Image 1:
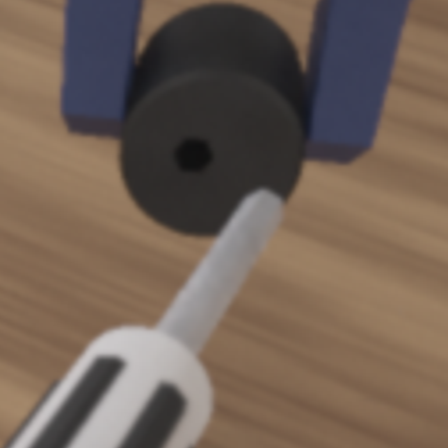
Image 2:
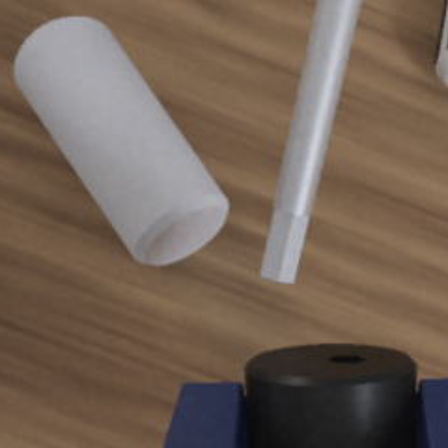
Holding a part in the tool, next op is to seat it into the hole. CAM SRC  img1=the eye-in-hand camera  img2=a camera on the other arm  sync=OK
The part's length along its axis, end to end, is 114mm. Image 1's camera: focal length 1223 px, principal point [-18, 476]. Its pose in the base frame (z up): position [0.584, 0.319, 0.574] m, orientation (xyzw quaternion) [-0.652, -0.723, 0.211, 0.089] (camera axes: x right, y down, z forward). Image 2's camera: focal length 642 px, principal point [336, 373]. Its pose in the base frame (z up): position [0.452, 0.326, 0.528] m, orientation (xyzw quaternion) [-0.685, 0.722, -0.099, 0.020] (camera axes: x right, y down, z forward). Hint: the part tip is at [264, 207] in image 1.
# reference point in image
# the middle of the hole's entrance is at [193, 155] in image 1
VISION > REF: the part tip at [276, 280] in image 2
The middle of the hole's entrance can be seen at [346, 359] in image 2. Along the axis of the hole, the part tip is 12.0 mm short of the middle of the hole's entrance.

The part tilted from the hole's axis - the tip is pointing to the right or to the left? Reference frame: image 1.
Right
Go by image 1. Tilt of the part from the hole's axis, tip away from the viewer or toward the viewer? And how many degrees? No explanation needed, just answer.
Away, 6°
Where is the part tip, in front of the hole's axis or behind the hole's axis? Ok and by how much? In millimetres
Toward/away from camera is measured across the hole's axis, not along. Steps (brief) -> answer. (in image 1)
Image 1: tip at [264, 207], hole at [193, 155]
Image 2: tip at [276, 280], hole at [346, 359]
Let g be the gap along the axis, d the offset away from image 1's camera, and s the offset to the right in image 1
s ≈ 10.1 mm
In image 1 it looks 6.0 mm out along the axis: 0.46 g + 0.88 d - 0.05 s = 6.0
In image 2 it looks 11.7 mm out along the axis: 0.98 g + 0.21 d - 0.03 s = 11.7
Solving: g = 12.0 mm, d = 1.1 mm
=> Behind, 1.1 mm
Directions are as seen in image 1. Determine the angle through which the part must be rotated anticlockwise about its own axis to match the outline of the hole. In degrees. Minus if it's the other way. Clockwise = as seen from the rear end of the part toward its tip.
20
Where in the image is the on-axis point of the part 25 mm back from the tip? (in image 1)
[209, 291]
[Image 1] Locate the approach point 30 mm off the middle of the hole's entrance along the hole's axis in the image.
[179, 272]
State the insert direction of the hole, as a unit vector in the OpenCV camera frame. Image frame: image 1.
[0.18, -0.67, 0.72]
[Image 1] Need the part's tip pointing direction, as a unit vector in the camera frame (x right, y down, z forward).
[0.43, -0.55, 0.72]
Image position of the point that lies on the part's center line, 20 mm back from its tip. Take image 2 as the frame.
[308, 139]
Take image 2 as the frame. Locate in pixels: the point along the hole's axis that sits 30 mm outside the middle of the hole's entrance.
[344, 149]
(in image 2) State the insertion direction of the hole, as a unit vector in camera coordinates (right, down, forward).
[0.01, 0.97, 0.23]
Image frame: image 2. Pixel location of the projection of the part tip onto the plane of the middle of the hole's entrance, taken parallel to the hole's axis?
[279, 360]
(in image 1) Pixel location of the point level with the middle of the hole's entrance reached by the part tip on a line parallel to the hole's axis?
[266, 163]
